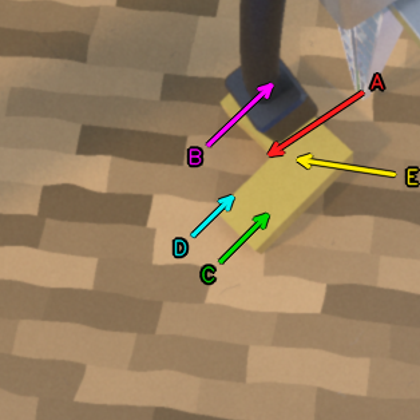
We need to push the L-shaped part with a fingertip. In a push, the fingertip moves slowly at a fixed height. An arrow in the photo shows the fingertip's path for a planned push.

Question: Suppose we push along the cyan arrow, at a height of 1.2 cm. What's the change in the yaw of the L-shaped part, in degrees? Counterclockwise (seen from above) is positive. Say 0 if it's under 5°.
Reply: 0
